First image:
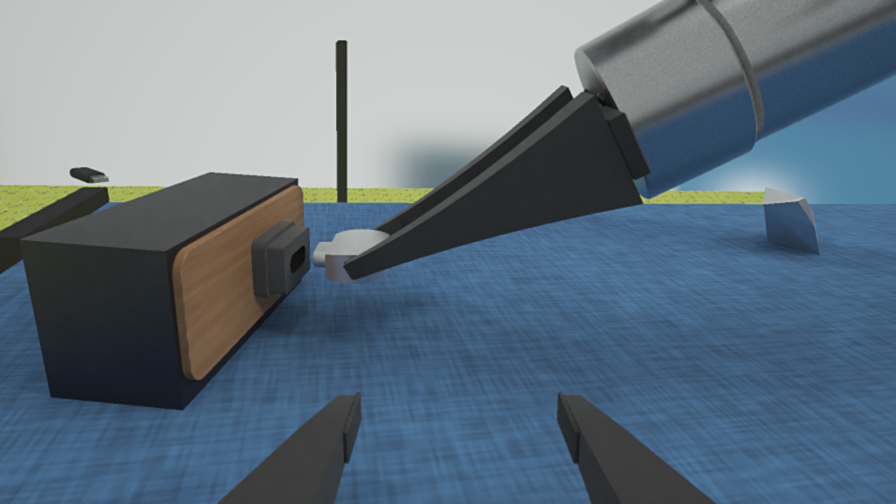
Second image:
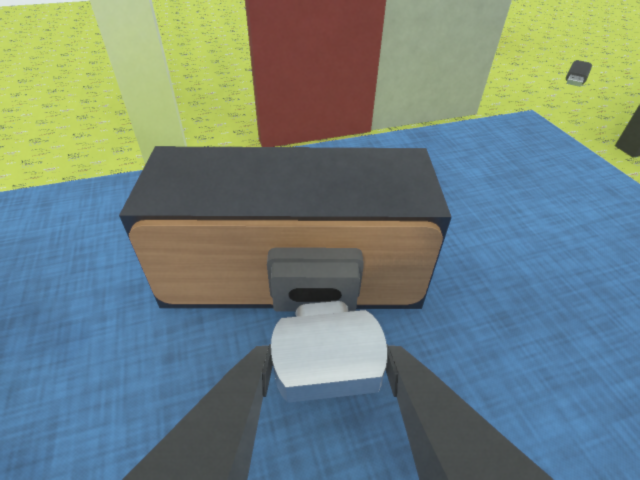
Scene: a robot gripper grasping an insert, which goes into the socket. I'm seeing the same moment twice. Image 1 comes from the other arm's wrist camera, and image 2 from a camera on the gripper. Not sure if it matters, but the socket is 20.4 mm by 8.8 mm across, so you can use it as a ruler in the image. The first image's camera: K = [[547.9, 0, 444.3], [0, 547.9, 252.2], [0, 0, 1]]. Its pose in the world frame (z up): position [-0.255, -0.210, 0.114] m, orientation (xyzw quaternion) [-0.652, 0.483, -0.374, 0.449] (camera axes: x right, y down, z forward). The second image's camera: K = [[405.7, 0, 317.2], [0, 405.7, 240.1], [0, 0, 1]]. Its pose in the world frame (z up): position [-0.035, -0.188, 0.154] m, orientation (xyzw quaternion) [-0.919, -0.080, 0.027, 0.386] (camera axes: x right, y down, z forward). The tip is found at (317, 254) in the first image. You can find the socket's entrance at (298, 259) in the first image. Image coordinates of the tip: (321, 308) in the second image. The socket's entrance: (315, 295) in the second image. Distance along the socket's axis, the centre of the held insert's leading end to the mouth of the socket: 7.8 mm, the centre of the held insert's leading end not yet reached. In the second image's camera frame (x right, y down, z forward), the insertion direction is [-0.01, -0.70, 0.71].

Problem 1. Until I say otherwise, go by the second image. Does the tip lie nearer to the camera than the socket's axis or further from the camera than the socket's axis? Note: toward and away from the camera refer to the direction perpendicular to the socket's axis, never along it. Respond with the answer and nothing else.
nearer
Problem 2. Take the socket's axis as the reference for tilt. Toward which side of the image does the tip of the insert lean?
Left
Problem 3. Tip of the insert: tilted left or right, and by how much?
Left by 6.3°
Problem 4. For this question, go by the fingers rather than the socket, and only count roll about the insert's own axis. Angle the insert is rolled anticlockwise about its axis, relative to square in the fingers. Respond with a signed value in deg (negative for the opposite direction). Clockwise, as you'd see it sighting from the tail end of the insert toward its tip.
0.0
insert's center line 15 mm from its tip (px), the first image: (351, 254)
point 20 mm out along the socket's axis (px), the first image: (342, 262)
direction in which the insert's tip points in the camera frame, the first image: [-1.00, -0.02, -0.03]
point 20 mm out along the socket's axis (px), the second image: (315, 341)
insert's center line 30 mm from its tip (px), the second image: (333, 386)
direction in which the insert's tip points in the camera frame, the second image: [-0.12, -0.68, 0.73]
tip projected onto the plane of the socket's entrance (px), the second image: (321, 291)
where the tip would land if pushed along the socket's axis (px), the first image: (299, 252)
